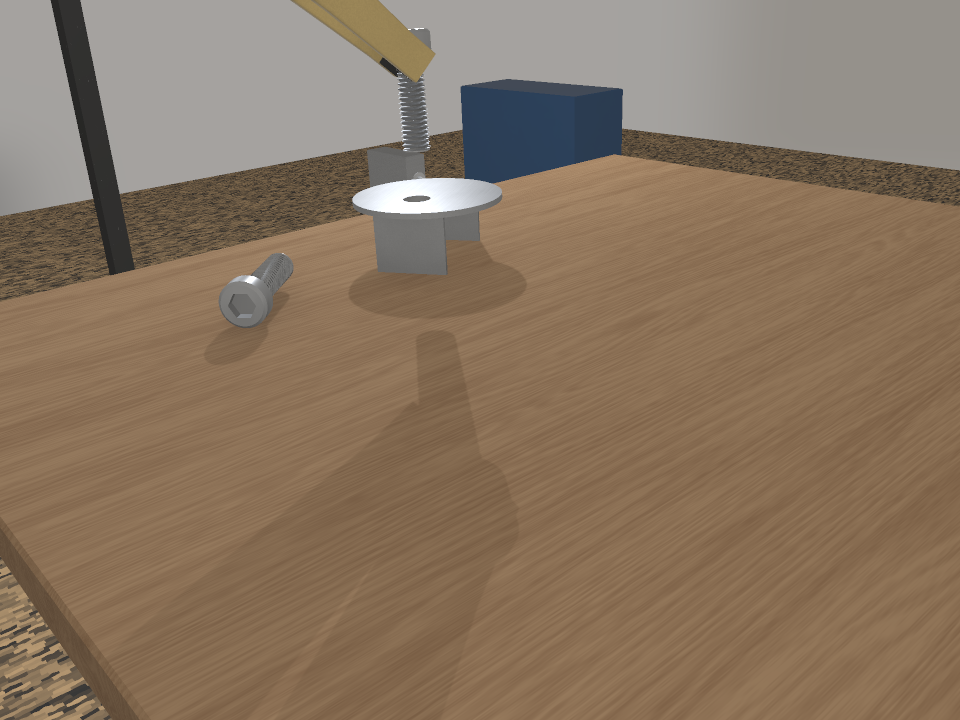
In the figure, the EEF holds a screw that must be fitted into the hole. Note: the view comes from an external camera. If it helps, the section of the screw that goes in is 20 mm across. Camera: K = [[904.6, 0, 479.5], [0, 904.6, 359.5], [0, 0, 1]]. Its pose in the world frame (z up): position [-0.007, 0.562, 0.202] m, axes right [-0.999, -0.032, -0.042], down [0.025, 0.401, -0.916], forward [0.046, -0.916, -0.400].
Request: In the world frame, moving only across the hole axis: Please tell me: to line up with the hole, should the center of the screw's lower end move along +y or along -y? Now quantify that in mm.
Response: Hard to tell from this view: probably between 11.0 mm -y and 2.0 mm +y. I'd look again from closer, or from another side.
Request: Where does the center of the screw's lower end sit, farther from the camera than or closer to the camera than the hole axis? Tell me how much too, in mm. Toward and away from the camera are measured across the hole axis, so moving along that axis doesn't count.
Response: Can't tell exactly from this view: probably between 11.0 mm closer and 3.0 mm farther. A closer look or another angle would help.
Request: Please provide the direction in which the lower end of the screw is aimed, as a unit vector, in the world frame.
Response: [-0.02, 0.04, -1.00]
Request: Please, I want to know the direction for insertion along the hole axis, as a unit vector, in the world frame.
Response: [0.00, 0.00, -1.00]
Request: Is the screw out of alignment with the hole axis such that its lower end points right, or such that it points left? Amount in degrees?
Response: 1 deg right
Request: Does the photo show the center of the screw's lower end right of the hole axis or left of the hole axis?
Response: right
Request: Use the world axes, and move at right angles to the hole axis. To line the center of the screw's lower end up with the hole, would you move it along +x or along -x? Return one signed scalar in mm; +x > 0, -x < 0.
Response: 3.2
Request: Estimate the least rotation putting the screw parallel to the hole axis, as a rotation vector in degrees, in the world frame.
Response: [-2, -1, 0]
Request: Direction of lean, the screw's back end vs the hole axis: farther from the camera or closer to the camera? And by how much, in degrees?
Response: 2 deg farther
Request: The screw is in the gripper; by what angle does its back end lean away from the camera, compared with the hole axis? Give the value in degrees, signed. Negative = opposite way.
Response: 2
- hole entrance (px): (416, 198)
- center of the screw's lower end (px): (416, 150)
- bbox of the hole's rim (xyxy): [403, 195, 430, 202]
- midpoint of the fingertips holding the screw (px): (413, 65)
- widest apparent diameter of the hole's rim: 28 px
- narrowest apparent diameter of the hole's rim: 6 px
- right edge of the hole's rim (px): (430, 198)
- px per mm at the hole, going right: 1.4
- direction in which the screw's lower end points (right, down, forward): [0.06, 0.93, 0.36]
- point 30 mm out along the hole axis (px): (413, 157)
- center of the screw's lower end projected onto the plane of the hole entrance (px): (420, 201)
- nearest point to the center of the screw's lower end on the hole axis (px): (413, 148)
